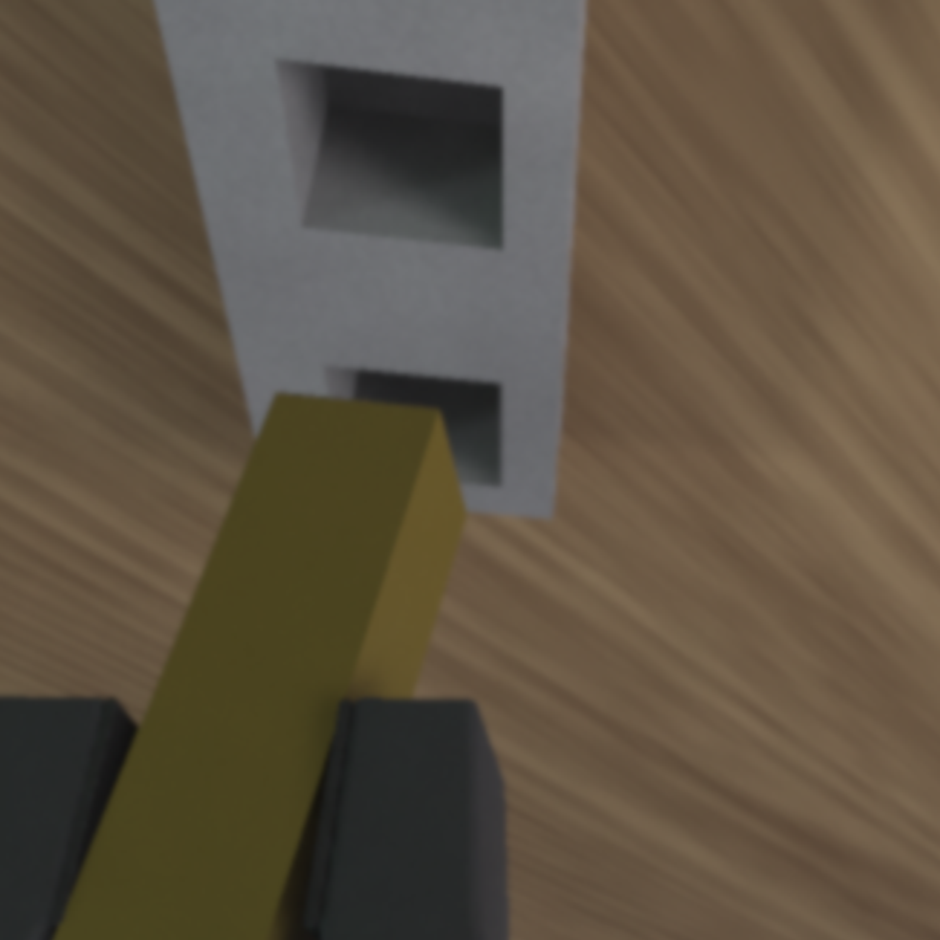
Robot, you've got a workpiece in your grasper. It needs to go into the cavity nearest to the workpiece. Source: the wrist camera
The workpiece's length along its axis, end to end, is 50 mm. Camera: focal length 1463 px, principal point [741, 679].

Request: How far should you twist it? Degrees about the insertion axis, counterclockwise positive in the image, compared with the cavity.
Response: -9
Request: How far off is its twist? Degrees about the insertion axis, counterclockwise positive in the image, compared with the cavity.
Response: +9
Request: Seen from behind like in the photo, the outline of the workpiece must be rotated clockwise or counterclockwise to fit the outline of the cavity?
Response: clockwise
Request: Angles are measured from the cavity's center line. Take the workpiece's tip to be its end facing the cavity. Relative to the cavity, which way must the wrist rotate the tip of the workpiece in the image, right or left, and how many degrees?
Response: Left, 8 degrees
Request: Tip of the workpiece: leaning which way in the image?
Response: Right
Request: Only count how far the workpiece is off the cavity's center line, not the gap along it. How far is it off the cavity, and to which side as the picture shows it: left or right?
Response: 2.5 mm to the right
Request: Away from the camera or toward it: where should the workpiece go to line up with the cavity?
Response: Toward it
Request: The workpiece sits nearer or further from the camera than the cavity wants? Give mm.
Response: Further, 10.5 mm.
